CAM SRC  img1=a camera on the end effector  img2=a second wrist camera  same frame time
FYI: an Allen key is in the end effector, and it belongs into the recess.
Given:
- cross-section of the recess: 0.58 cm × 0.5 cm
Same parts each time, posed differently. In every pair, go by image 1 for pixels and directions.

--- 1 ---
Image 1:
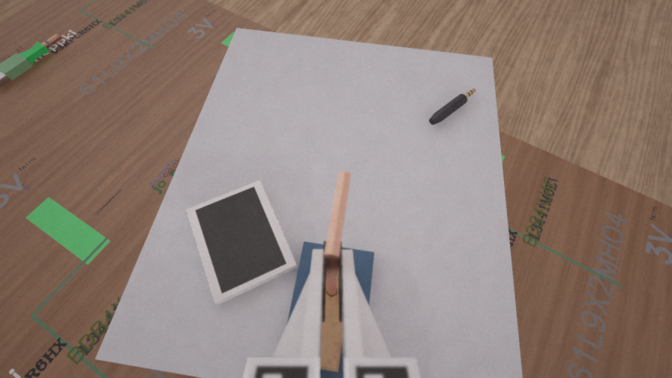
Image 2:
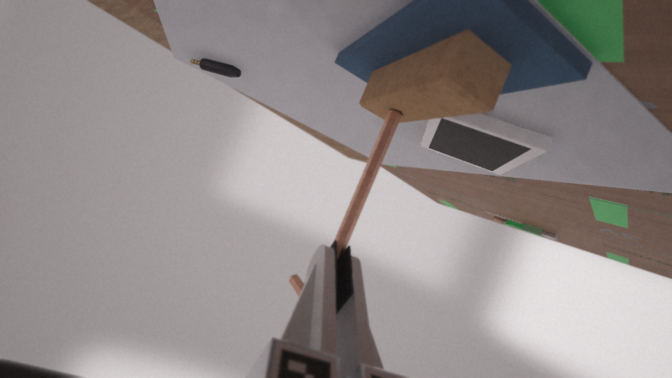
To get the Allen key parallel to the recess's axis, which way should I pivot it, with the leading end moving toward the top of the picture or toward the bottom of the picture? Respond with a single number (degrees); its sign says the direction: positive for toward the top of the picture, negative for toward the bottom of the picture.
0
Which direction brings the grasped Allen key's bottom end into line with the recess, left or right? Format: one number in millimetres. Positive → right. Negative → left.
0.0
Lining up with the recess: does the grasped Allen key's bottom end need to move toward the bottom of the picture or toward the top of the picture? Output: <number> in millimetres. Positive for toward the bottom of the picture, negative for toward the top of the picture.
0.0
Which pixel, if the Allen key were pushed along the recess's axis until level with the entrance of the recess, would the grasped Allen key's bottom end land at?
[331, 290]
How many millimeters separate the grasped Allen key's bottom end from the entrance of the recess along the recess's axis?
0.2 mm

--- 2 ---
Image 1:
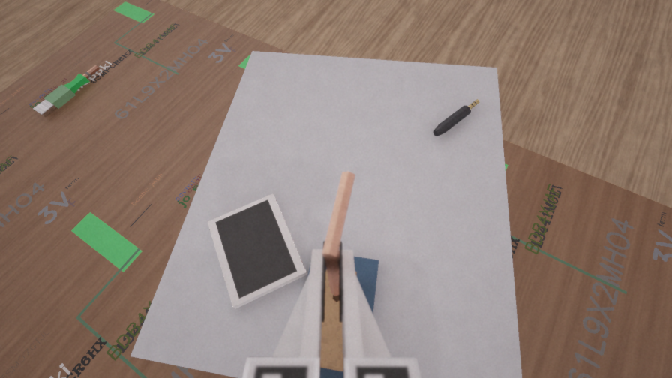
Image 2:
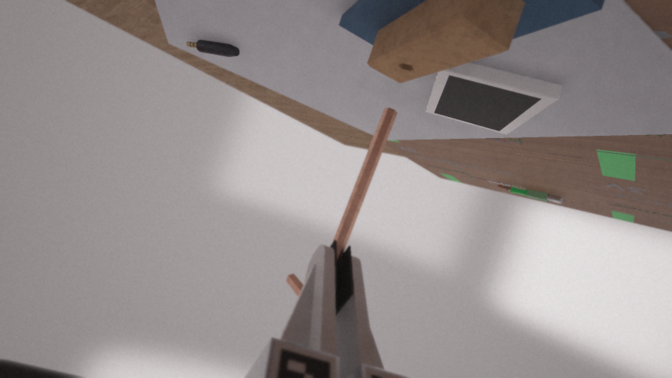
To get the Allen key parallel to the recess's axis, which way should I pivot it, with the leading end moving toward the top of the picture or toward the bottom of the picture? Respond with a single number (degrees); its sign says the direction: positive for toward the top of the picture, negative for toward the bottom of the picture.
-1
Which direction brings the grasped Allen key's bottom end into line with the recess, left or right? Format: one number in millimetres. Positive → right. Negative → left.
-0.1
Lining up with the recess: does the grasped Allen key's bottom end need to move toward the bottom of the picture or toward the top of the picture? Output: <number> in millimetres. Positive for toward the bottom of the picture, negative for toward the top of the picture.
0.0
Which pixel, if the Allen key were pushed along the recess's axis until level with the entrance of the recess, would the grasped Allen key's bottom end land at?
[337, 296]
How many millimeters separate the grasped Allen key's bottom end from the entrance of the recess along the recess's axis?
16.3 mm

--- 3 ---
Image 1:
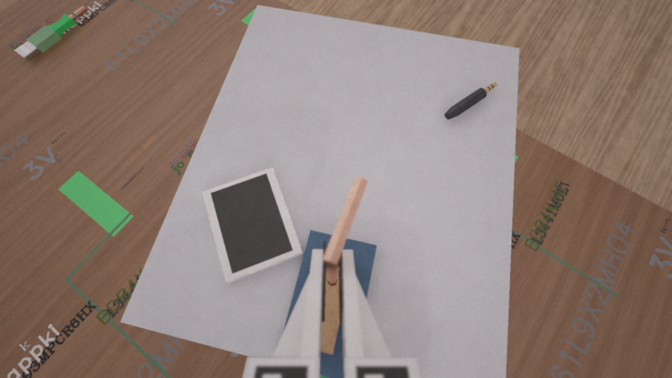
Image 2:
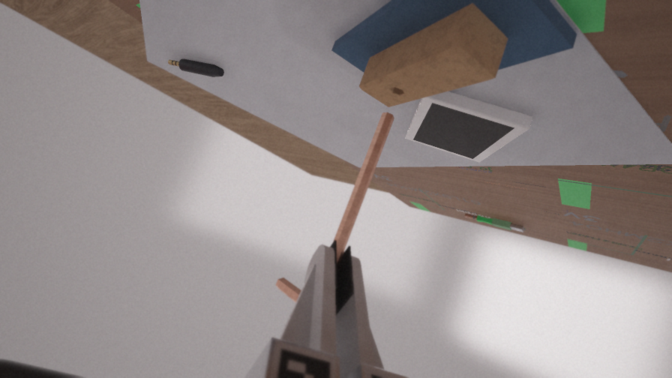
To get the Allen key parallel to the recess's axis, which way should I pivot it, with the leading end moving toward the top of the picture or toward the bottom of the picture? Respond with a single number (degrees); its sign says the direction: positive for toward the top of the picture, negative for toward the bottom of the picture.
0
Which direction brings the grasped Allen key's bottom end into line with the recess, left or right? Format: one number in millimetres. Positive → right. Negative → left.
-0.1
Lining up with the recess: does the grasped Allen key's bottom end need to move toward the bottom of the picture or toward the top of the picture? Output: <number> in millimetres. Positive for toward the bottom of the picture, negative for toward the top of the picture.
0.0
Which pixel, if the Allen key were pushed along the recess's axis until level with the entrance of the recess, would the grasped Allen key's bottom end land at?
[332, 280]
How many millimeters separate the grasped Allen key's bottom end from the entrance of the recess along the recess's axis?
10.0 mm

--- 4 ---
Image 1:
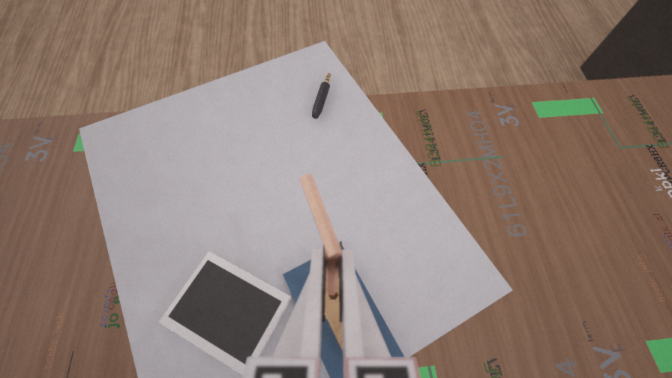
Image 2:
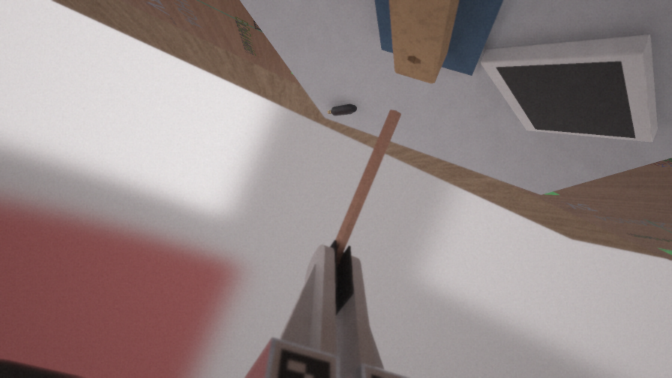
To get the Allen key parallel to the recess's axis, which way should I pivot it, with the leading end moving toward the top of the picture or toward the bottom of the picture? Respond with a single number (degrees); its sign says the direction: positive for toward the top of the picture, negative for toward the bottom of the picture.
0
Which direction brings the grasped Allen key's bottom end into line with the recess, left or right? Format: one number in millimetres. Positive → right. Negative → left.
1.1
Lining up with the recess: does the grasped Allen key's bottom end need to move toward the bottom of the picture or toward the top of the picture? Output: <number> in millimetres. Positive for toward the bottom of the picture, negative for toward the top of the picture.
-1.2
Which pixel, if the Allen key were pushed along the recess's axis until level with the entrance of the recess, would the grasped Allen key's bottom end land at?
[331, 297]
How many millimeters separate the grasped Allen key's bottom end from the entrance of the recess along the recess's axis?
20.8 mm

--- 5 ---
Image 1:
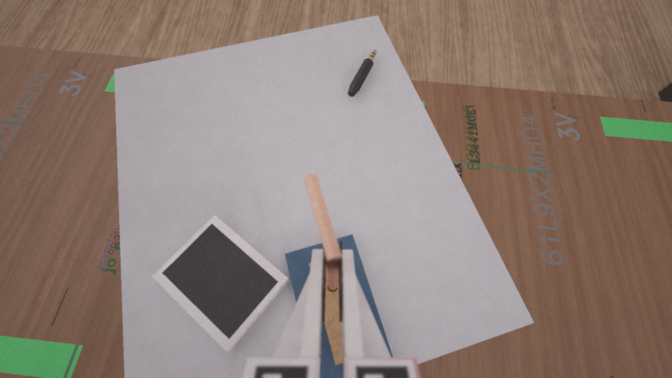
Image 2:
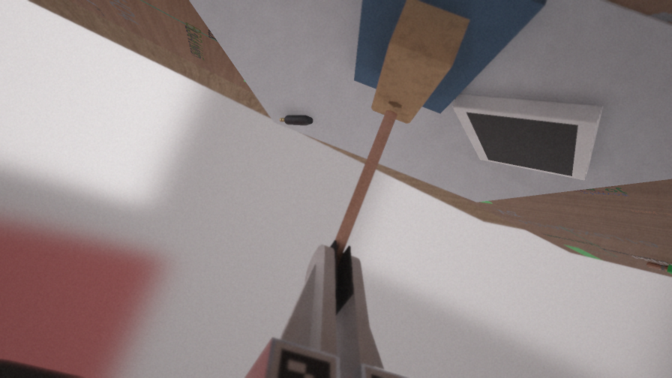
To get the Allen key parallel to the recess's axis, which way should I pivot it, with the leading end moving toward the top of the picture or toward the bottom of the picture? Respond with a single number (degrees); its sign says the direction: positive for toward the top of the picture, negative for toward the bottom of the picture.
0
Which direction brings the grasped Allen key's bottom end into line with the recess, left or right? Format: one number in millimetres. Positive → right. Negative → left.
-0.2
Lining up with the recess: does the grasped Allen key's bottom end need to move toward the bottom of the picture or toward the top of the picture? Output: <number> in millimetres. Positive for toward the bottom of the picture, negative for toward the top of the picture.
0.2
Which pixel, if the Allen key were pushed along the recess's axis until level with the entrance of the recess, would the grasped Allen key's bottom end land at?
[332, 286]
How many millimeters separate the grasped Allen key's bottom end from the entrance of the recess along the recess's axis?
3.3 mm

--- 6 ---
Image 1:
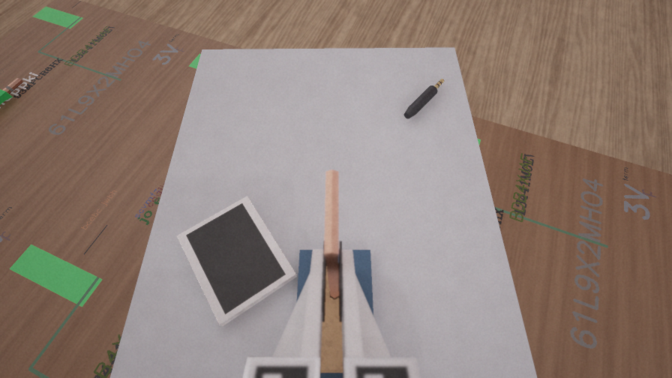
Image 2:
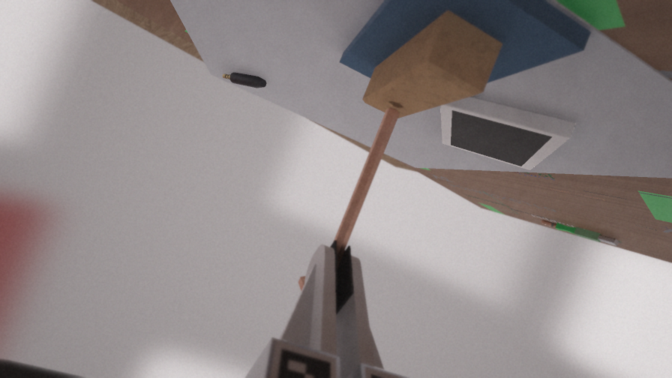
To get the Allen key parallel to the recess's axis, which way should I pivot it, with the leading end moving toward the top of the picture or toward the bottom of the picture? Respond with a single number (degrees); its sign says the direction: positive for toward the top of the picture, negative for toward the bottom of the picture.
0
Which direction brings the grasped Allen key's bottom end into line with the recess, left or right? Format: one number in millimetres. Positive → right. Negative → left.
0.0
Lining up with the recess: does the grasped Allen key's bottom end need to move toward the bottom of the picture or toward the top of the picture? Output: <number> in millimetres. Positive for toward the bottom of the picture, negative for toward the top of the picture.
0.0
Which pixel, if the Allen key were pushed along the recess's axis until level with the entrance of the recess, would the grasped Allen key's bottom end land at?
[334, 293]
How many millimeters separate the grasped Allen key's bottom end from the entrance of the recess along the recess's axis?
2.1 mm
